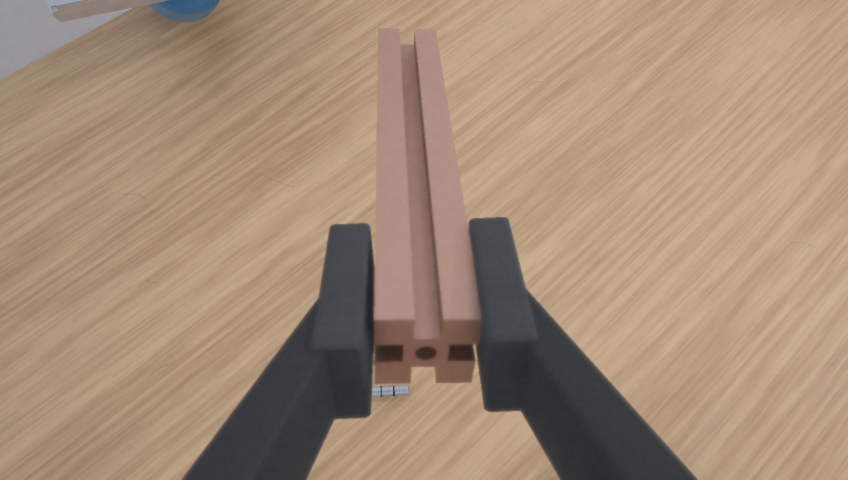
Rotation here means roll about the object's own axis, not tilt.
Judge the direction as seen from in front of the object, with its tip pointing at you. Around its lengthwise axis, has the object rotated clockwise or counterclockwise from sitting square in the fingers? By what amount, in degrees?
Counterclockwise, 5°
